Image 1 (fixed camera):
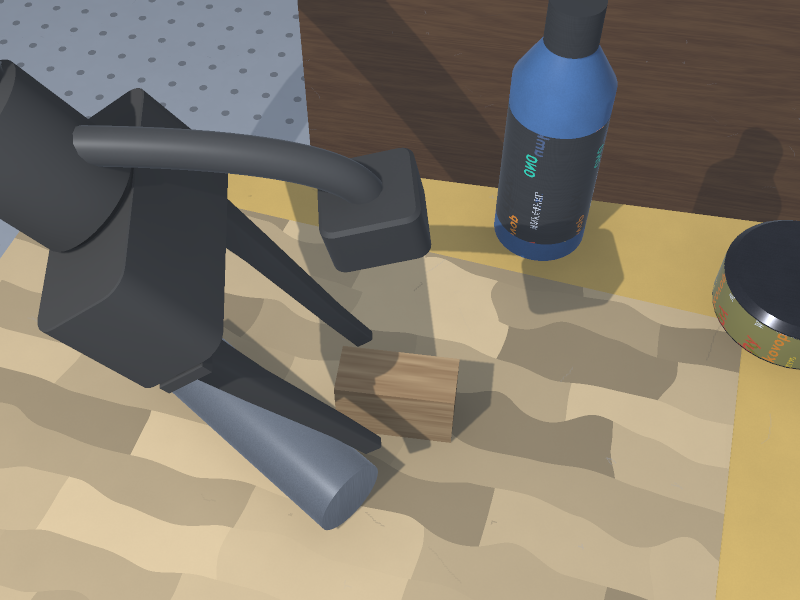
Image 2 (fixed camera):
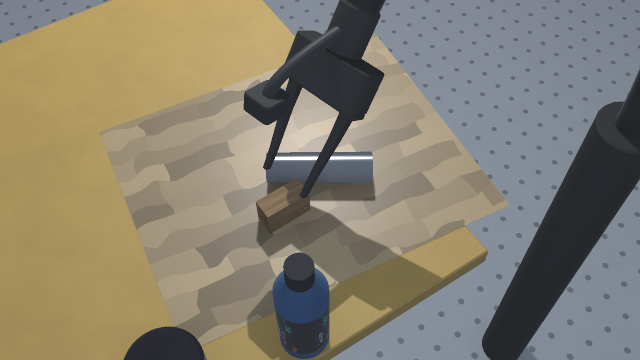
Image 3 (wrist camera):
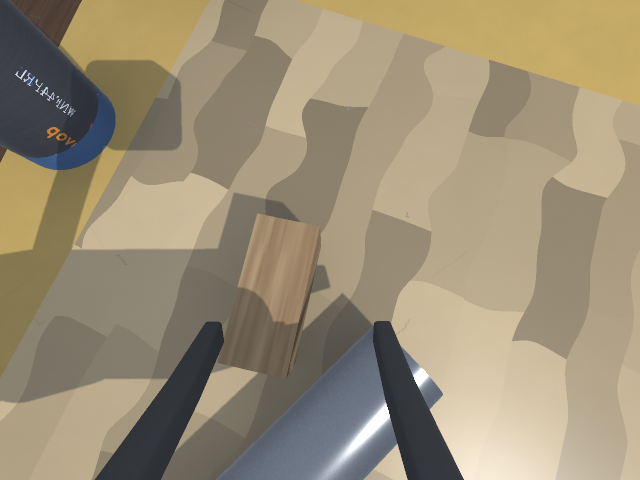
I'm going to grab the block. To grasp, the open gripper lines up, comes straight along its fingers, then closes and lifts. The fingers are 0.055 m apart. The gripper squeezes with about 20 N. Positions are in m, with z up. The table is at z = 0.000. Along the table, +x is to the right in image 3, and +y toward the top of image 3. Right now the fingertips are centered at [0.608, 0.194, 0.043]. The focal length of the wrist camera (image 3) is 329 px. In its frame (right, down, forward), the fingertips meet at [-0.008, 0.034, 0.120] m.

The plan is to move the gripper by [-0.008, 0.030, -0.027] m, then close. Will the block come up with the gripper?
Yes.
